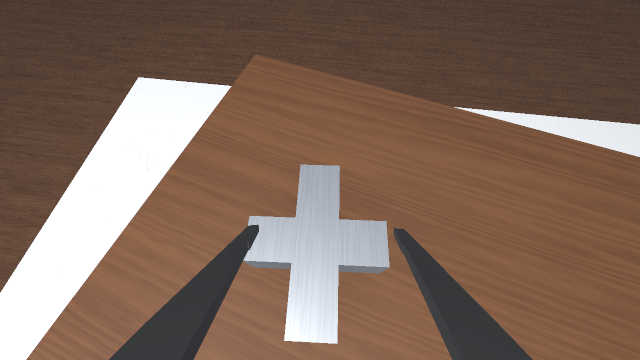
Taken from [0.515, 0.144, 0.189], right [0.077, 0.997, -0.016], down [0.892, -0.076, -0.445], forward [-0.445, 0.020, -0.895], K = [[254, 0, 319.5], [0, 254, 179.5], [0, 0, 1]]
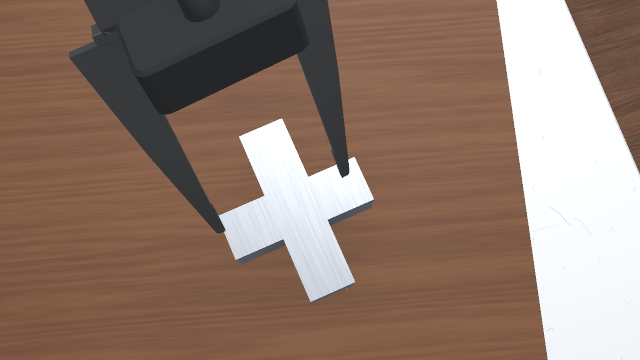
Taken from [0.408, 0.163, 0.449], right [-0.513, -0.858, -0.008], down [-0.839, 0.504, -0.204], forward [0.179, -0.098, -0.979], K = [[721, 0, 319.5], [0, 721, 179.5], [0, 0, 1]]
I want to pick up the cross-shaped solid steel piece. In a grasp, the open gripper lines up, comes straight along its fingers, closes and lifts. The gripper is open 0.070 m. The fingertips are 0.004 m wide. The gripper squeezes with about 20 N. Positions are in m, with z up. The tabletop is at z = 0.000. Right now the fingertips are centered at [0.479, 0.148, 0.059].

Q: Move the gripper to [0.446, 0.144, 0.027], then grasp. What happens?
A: It swings in the fingers, since they grip too far from its center of mass.

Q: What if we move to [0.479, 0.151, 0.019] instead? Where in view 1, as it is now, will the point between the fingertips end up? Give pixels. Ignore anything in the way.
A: [329, 245]

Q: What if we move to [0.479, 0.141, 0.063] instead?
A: [312, 228]

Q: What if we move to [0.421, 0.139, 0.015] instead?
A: [307, 171]

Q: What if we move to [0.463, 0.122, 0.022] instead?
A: [285, 223]
